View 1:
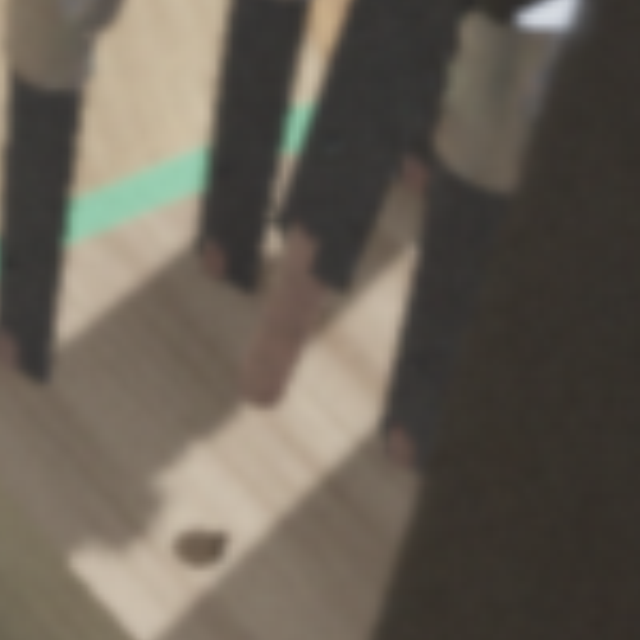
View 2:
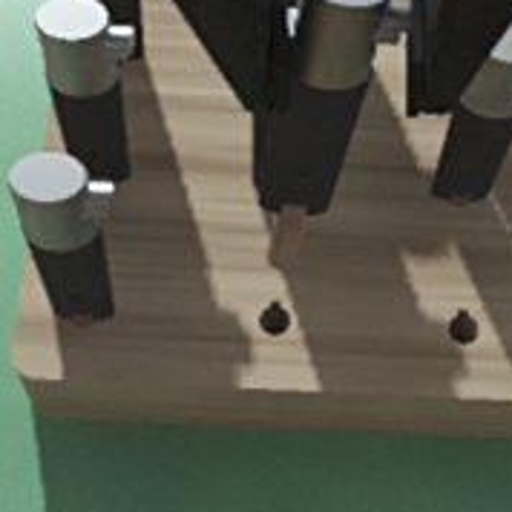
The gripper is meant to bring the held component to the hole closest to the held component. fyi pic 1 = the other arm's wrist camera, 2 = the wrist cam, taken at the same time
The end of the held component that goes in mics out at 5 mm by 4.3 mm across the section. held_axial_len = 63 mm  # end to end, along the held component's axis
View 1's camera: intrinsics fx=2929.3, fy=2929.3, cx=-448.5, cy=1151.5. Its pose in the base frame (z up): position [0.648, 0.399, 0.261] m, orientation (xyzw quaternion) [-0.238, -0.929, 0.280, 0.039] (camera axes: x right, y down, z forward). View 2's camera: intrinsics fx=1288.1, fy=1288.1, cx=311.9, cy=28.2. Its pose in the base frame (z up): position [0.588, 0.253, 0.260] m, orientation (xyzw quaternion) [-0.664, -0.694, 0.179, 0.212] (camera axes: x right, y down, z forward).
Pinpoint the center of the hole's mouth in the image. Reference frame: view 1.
[198, 548]
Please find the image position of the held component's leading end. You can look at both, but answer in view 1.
[259, 392]
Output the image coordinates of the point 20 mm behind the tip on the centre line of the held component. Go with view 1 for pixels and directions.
[329, 205]
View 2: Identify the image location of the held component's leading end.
[280, 257]
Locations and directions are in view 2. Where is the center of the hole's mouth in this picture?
[274, 320]
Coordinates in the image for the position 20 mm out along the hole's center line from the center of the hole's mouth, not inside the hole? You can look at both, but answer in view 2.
[279, 272]
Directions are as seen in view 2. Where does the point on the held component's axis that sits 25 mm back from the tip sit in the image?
[302, 167]
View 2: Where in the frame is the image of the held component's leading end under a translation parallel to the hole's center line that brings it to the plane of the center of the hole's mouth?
[276, 298]
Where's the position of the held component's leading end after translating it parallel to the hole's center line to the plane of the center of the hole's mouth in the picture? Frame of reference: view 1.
[233, 533]
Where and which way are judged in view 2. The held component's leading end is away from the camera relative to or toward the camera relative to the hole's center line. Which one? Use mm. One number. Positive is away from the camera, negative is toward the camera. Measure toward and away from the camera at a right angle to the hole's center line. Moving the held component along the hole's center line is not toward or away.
3.6
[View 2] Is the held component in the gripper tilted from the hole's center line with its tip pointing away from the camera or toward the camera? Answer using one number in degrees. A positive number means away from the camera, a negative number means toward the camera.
-6
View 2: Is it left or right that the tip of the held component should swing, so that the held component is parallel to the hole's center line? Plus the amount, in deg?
4 degrees right
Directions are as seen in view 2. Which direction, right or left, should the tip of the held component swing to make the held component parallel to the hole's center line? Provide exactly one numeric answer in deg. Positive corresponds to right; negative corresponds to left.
4
